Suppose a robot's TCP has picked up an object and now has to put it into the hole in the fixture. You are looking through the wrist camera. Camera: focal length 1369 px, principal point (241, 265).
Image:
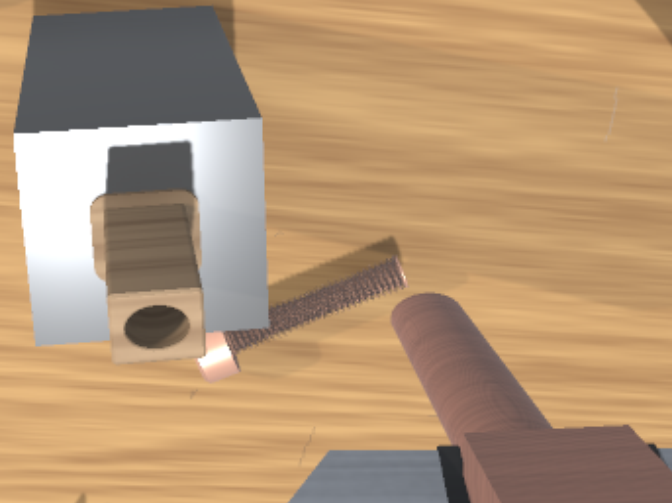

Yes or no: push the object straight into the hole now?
No. Swing the object's tail end 2 deg right and 12 deg away from the camera, pivoting on its tip. Move the object 29 mm left and 9 mm away from the camera. Then slide it straight in.
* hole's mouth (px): (157, 327)
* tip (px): (427, 317)
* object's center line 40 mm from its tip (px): (509, 447)
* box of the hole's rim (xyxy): [124, 306, 189, 349]
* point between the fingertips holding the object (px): (541, 488)
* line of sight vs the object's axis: 16 deg
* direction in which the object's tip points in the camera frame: [-0.01, -0.19, 0.98]
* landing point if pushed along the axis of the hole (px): (357, 194)
